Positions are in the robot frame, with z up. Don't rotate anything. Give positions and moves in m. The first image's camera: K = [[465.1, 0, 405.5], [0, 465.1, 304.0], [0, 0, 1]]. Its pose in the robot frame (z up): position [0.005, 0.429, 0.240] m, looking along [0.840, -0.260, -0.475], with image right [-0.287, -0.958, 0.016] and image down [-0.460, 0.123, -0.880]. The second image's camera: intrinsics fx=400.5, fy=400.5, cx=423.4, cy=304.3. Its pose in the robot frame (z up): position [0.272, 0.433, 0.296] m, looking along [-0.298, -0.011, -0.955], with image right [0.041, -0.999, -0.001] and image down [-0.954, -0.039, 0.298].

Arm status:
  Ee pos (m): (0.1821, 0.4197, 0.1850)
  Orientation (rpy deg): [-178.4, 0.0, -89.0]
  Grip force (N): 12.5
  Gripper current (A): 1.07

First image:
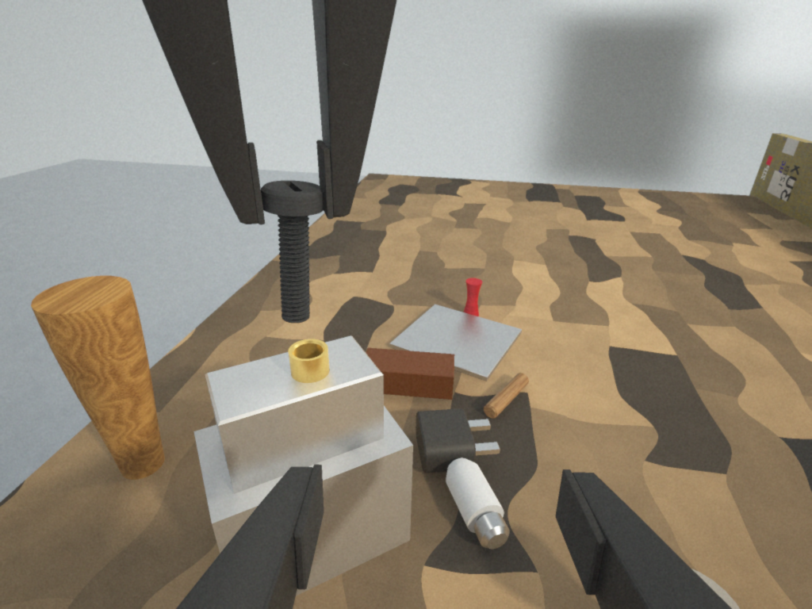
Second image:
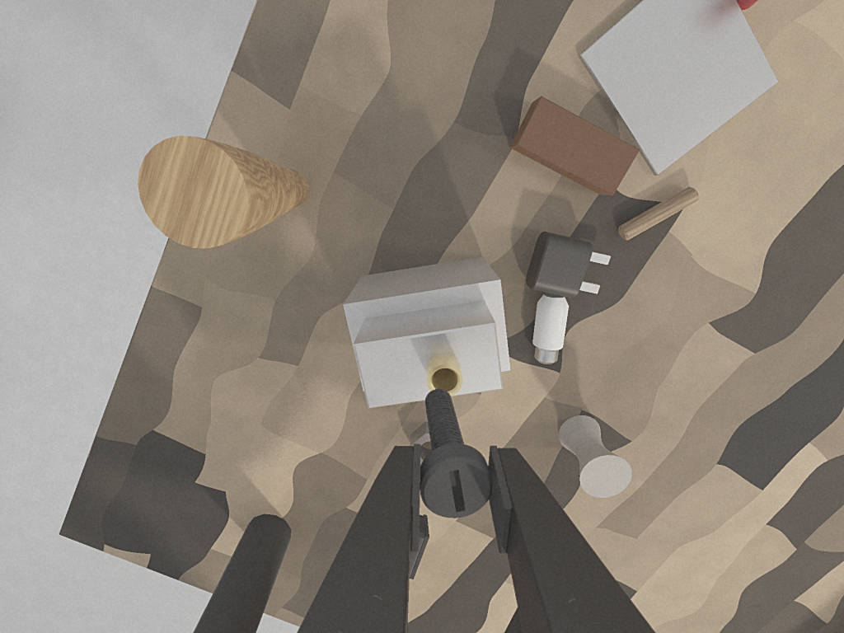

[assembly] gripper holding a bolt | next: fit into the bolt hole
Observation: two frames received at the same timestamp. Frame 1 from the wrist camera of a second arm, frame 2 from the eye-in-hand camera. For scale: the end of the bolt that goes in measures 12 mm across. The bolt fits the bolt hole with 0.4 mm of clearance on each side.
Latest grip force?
12.5 N
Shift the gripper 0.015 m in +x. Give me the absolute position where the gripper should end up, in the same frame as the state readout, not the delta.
(0.1971, 0.4197, 0.1850)
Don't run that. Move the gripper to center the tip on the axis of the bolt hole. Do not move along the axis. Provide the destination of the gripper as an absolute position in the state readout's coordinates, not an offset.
(0.1824, 0.4159, 0.1850)
